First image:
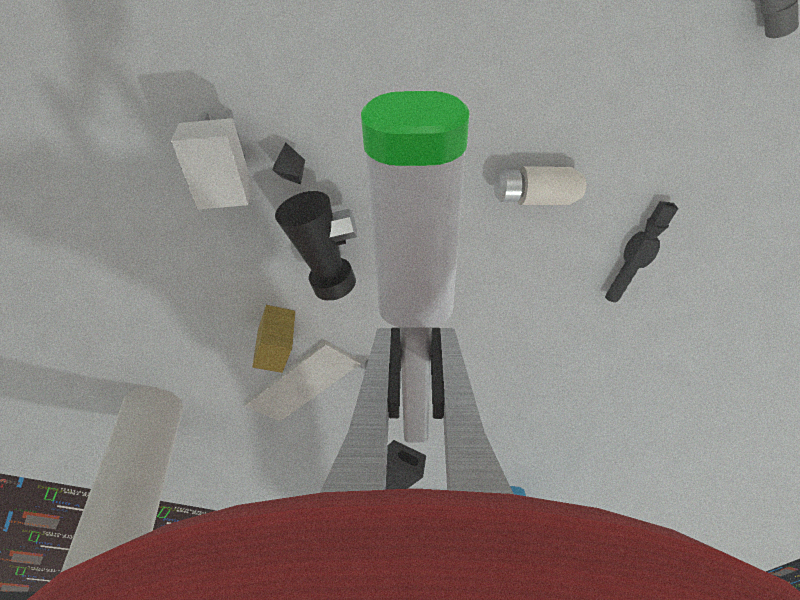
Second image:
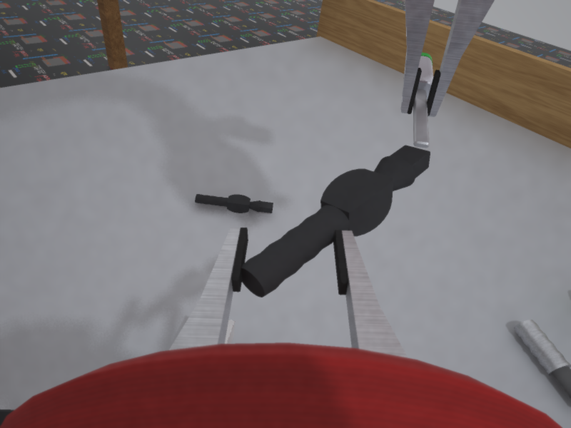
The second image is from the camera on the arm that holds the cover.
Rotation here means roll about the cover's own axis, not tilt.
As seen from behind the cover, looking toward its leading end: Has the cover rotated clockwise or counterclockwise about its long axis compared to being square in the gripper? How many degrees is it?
counterclockwise, 9 degrees
